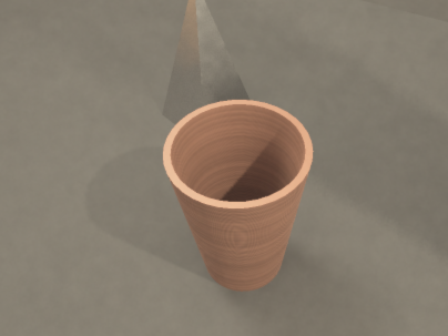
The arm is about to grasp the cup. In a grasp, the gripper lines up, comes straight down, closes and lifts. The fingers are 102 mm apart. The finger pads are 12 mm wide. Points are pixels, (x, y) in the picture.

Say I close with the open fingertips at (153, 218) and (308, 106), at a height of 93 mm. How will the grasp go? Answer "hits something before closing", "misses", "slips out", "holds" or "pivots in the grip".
holds
